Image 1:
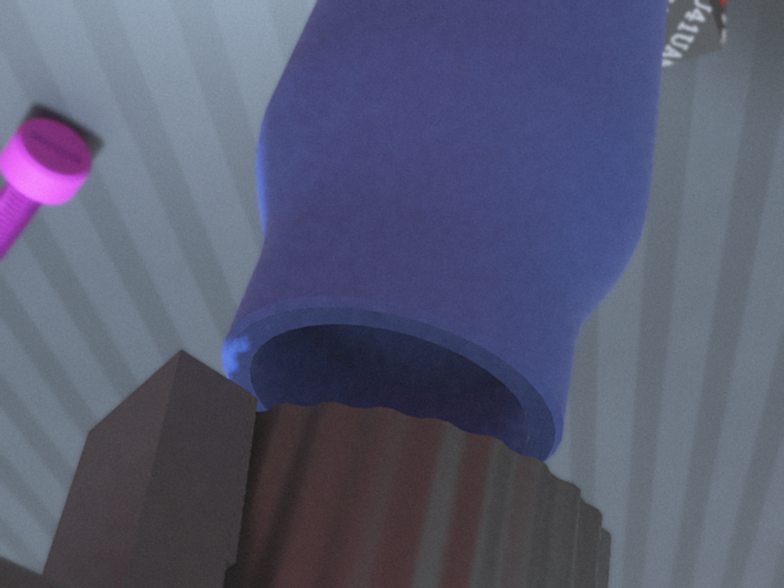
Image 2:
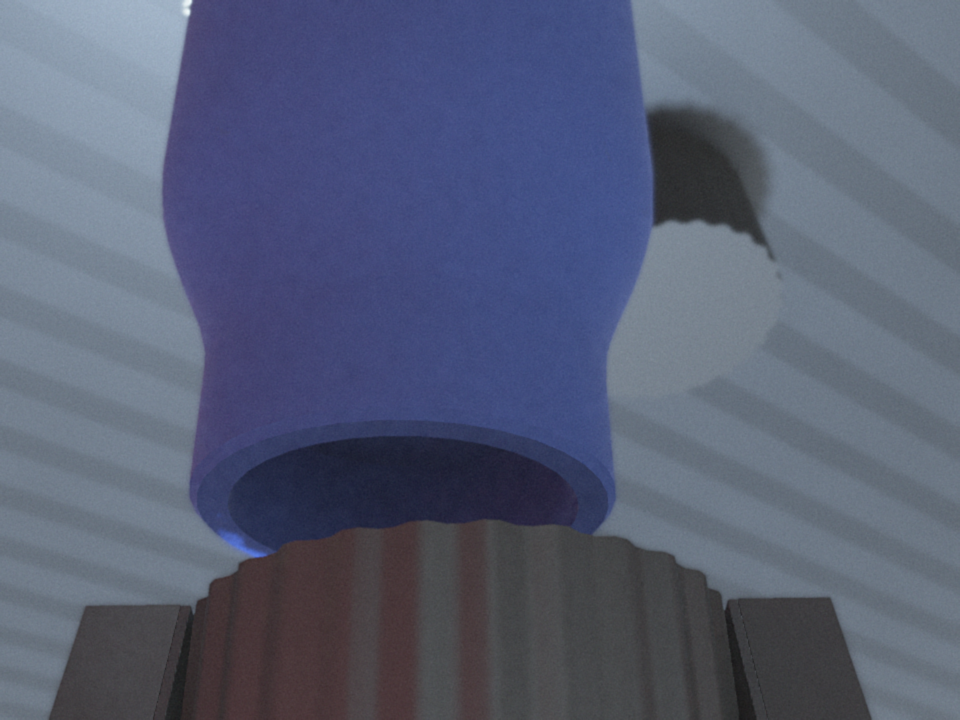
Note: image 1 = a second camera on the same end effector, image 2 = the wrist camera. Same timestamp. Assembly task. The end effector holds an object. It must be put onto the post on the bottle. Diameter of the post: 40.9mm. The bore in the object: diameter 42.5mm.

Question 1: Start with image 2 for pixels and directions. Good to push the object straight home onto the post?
Not yet. Tilt the object's back end 2 deg further from the camera, pivoting on its leading end. Move the object 5 mm to the left. Then push it straight on.
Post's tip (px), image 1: (386, 409)
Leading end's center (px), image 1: (395, 518)
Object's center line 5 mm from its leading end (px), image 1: (385, 560)
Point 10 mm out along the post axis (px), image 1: (365, 486)
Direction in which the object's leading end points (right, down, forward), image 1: [0.21, -0.77, 0.60]
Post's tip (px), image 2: (404, 514)
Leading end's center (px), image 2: (460, 629)
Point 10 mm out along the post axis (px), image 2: (402, 615)
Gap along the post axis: 11 mm
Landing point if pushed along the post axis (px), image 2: (459, 514)
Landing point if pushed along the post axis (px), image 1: (416, 431)
